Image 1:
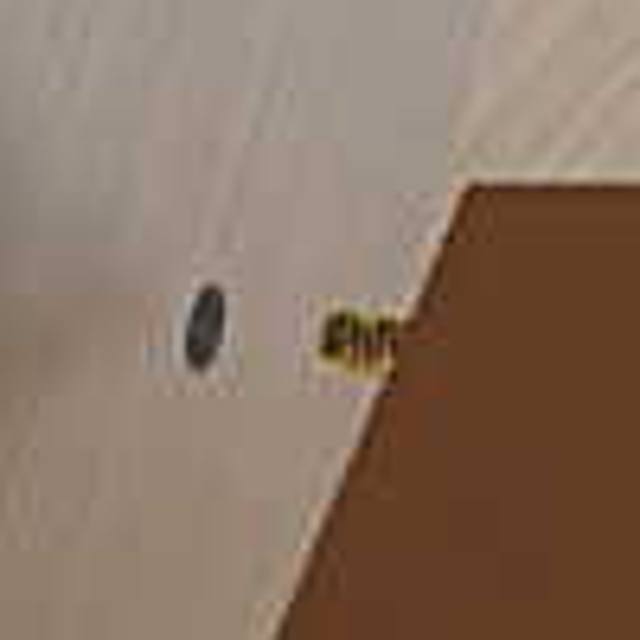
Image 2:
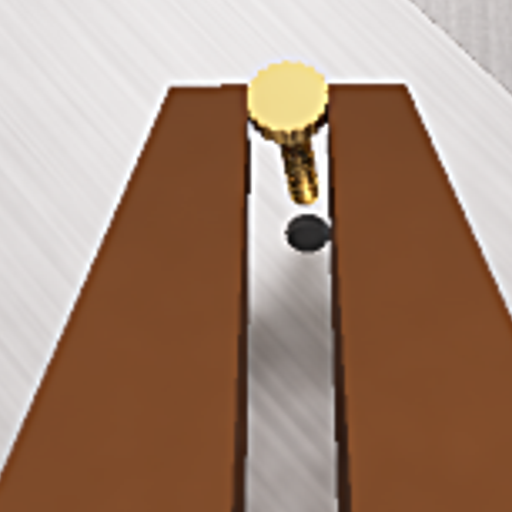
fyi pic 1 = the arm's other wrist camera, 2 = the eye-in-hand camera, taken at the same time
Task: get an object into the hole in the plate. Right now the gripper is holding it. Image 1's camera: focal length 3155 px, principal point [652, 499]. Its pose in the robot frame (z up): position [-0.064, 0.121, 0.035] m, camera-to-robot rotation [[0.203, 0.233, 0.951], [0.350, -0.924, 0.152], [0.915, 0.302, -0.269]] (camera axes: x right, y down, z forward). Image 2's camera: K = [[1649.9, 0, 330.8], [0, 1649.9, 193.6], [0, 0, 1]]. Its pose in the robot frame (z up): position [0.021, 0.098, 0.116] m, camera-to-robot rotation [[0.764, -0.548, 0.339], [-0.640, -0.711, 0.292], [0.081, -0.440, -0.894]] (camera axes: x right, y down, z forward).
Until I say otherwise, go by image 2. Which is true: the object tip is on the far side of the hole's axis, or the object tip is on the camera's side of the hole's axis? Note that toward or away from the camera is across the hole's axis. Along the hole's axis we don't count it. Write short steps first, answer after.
Image 2: leading end at [304, 193], hole at [307, 232]
Image 1: leading end at [331, 338], hole at [205, 328]
Let g be the gap along the axis, d the offset away from image 2's camera, and s the offset to the right in image 2
s ≈ -0.3 mm
In image 2 it looks 3.7 mm out along the axis: 0.49 g + 0.87 d = 3.7
In image 1 it looks 5.7 mm out along the axis: 0.92 g + 0.31 d + 0.24 s = 5.7
Solving: g = 6.0 mm, d = 0.9 mm
Final answer: far side
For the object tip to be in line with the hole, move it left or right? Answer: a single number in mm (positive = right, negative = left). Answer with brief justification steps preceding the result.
Leading end at [304, 193], hole at [307, 232]
Gap along the axis ≈ 6.1 mm
Pushed straight in, it lands at [304, 225]
Its miss has a component of 3.2 px left
Scale that way ≈ 10.44 px/mm
Offset = 3.2 / 10.44 = 0.3 mm
Final answer: 0.3
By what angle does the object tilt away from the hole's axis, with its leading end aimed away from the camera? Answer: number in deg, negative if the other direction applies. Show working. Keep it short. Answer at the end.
If it were straight, the object would be seen about 31° from end-on
It's seen about 30° from end-on
Its tail end leans 31 - 30 = 1° towards the camera, so its leading end points away from the camera
Final answer: 1
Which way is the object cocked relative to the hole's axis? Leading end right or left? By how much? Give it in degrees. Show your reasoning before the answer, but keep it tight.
Leading end at [304, 193]
10 mm back along its center line: [294, 136]
If it were straight, that would be at [305, 135]
The difference has a component of 10.7 px left
At about 11.43 px/mm, that's 10.7 / 11.43 = 0.9 mm
Its tail end leans asin(0.9 / 10) = 5° that way, so its leading end points right
Final answer: right, 5°
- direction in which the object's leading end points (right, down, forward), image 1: [-0.94, -0.14, 0.32]
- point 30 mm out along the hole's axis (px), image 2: [309, 49]
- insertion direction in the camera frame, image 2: [-0.02, 0.51, 0.86]
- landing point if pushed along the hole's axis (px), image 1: [212, 313]
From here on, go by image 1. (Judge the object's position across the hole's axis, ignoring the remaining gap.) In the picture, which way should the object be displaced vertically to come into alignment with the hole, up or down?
Down
